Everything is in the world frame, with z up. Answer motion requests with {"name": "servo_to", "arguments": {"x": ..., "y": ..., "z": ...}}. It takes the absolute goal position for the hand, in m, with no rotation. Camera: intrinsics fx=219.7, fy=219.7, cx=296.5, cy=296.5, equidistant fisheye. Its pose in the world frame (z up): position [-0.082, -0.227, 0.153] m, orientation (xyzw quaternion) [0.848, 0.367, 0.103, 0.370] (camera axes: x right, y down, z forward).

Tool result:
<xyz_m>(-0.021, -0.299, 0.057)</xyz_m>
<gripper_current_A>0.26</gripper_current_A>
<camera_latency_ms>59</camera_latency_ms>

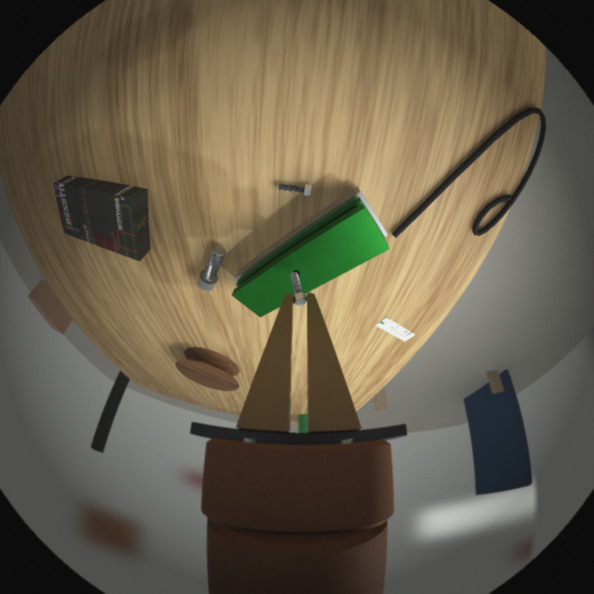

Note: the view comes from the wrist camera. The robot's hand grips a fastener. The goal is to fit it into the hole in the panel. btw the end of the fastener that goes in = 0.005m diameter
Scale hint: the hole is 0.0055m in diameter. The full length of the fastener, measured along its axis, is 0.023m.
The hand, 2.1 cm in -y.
{"name": "servo_to", "arguments": {"x": -0.021, "y": -0.320, "z": 0.057}}

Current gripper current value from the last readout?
0.26 A

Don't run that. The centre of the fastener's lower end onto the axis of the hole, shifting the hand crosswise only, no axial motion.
{"name": "servo_to", "arguments": {"x": -0.017, "y": -0.301, "z": 0.057}}
